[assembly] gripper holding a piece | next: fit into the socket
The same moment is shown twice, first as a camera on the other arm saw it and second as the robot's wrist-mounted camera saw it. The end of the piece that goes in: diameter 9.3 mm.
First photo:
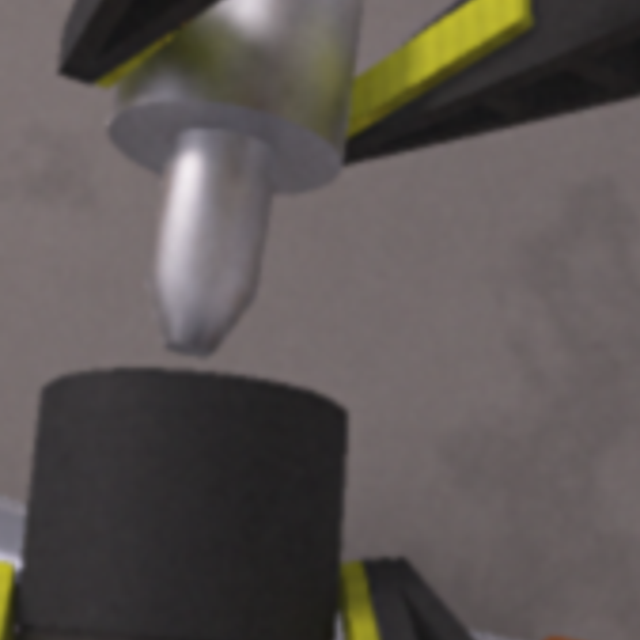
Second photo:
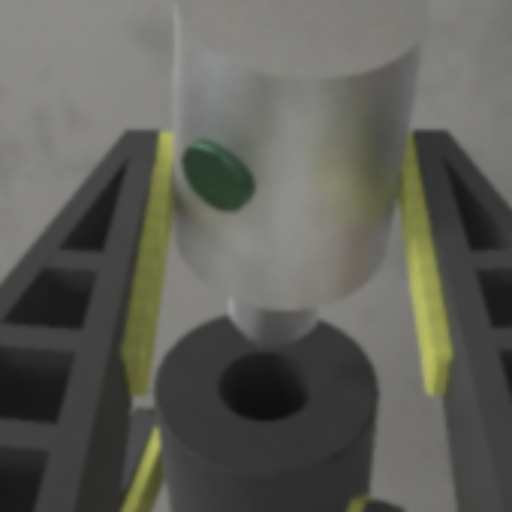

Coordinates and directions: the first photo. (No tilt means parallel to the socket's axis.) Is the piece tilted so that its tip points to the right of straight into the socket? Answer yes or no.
no
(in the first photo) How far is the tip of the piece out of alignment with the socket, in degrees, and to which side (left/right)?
5 degrees, left
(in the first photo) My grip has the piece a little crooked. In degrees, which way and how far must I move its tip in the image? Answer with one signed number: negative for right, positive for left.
-5°
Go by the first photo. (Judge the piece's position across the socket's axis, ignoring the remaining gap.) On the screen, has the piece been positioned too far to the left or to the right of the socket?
It has been positioned too far to the left.
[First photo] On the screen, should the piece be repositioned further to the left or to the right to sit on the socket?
It should be repositioned further to the right.
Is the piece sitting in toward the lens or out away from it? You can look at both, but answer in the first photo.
out
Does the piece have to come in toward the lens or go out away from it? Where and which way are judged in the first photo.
in
